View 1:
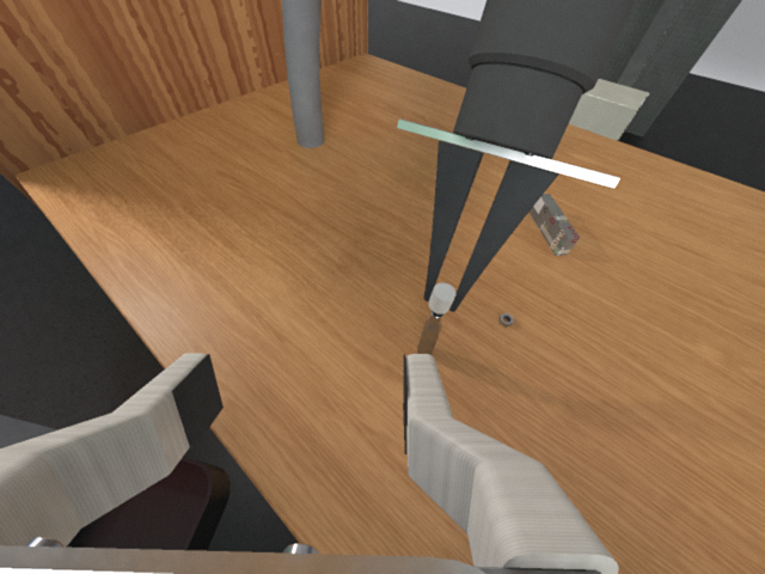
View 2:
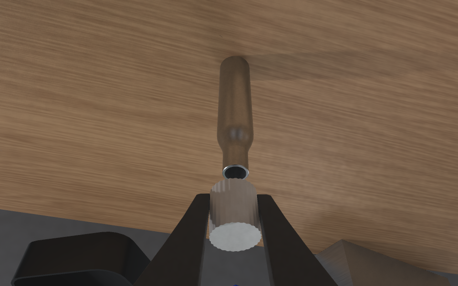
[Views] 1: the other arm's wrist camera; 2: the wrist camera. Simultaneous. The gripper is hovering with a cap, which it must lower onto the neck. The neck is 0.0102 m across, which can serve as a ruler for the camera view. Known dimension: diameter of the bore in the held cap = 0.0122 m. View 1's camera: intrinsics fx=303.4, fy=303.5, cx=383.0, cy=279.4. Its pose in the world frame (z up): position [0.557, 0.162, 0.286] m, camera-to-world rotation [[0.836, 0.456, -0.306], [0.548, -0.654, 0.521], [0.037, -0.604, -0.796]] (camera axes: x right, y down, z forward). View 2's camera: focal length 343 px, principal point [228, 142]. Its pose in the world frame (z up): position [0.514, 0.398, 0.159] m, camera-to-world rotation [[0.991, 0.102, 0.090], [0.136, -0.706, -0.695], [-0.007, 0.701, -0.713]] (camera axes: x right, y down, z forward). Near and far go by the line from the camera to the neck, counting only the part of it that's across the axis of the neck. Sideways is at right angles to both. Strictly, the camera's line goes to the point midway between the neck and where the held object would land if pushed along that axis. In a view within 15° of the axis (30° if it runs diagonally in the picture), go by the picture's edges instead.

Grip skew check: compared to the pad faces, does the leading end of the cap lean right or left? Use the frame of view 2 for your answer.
left
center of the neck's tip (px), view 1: [437, 312]
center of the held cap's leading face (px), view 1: [439, 305]
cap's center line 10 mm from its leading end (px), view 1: [442, 297]
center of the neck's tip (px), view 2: [235, 173]
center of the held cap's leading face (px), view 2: [233, 193]
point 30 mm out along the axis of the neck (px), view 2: [236, 245]
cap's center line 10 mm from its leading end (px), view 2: [234, 216]
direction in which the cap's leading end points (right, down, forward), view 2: [-0.03, -0.67, 0.74]
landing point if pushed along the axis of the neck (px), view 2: [233, 172]
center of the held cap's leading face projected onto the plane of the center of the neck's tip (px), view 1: [436, 311]
